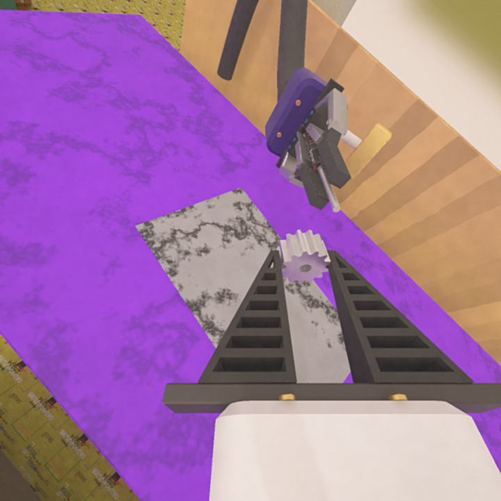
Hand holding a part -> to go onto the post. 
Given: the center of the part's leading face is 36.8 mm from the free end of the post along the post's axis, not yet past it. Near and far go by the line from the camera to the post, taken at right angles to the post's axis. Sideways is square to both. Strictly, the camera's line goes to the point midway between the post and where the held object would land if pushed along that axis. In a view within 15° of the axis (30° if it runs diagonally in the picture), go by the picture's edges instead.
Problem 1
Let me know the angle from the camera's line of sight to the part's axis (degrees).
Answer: 47 degrees
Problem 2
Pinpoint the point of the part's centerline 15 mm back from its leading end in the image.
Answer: [305, 267]
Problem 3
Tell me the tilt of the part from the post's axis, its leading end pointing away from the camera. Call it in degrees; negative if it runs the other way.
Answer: 0
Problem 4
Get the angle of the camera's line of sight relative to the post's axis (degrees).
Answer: 42 degrees
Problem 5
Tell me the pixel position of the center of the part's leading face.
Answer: [299, 247]
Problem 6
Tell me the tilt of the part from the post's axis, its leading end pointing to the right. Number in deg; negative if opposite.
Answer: -3
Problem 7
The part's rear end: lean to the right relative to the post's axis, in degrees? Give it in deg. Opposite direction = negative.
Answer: 3
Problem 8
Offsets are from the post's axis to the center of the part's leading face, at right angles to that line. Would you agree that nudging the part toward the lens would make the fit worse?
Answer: Yes
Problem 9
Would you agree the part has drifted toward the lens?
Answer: Yes
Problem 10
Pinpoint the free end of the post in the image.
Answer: [336, 209]
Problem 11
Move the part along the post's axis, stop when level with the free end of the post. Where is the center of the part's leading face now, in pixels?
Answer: [292, 207]
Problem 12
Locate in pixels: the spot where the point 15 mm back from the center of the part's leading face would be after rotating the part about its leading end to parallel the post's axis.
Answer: [303, 267]
